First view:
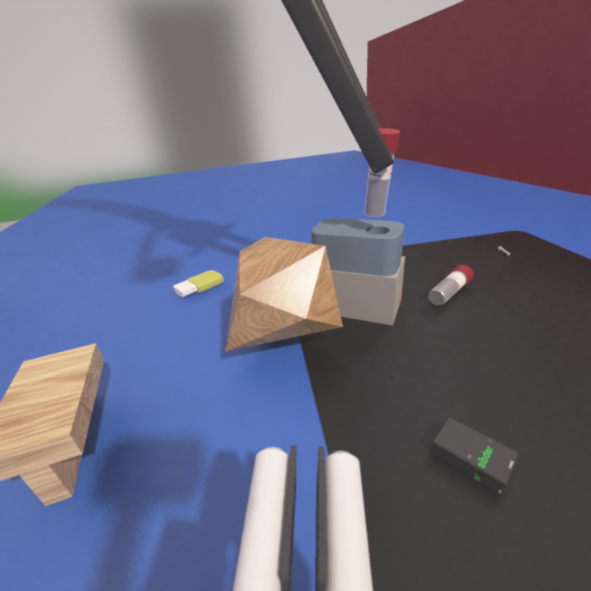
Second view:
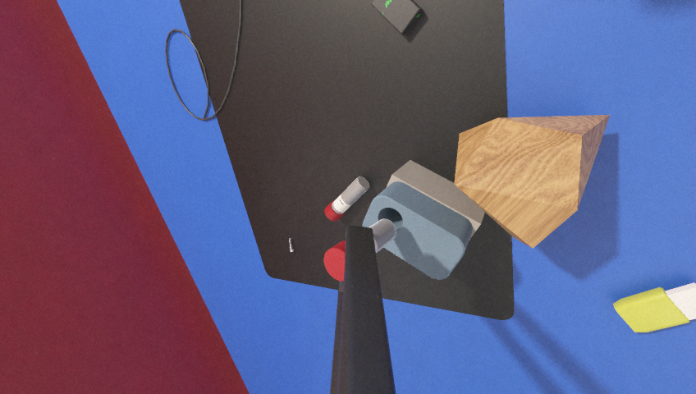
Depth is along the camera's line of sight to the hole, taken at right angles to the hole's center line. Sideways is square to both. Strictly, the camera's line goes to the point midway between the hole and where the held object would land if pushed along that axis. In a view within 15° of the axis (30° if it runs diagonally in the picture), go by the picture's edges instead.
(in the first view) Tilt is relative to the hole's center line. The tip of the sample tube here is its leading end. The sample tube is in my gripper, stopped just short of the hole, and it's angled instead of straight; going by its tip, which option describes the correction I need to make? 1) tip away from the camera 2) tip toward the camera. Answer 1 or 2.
2
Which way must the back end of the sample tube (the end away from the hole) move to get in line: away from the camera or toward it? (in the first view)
Away from the camera
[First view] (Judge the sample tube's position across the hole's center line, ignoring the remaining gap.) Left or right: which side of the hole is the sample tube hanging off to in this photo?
left
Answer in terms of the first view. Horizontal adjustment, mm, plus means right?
3 mm
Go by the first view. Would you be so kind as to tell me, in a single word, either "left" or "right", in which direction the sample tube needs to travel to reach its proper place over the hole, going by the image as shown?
right
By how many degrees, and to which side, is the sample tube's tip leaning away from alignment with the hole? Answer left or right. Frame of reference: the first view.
5 degrees, left
